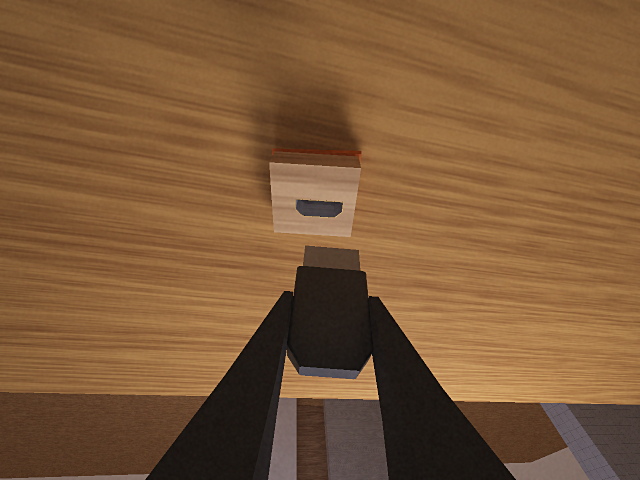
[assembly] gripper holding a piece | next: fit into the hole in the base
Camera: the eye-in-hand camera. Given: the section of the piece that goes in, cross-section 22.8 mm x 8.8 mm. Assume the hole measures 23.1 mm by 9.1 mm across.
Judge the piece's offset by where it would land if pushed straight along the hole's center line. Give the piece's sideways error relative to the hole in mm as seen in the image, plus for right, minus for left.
+6 mm

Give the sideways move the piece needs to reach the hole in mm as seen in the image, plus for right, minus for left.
-6 mm

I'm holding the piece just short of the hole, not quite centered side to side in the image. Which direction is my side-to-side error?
Rightward.

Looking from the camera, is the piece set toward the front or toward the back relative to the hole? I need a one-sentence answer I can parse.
It is set toward the back.

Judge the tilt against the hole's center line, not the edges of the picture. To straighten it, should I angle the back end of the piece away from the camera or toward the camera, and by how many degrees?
Toward the camera, 7 degrees
